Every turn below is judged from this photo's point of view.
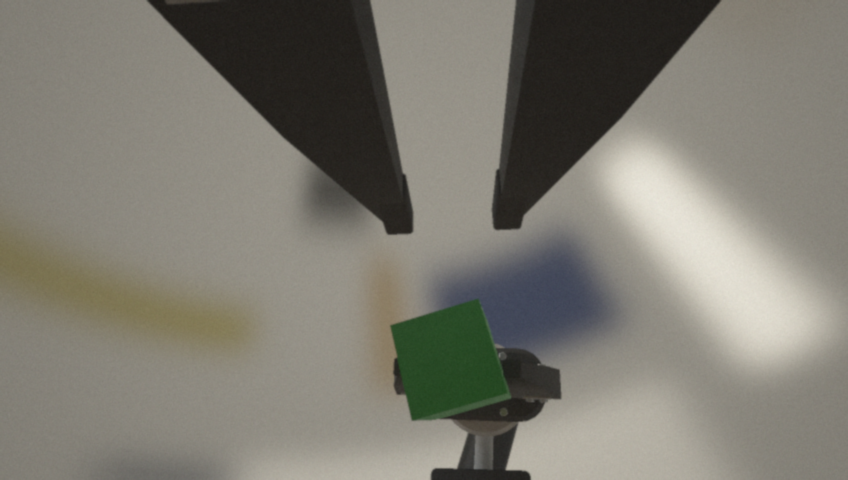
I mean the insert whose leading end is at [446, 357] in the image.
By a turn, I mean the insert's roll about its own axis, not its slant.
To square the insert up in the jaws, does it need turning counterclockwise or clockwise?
clockwise
